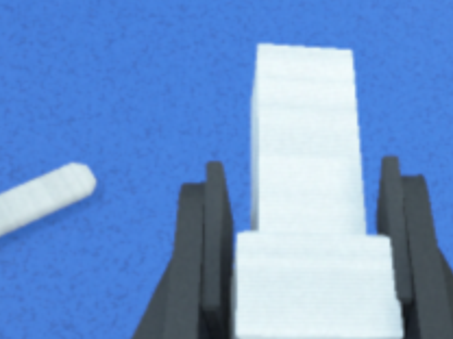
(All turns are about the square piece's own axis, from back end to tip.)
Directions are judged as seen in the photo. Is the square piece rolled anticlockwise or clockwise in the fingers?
clockwise
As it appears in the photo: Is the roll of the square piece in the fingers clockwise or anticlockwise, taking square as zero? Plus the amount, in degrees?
8.3 deg clockwise
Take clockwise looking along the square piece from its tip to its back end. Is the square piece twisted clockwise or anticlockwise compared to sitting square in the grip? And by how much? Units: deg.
8.3 deg anticlockwise
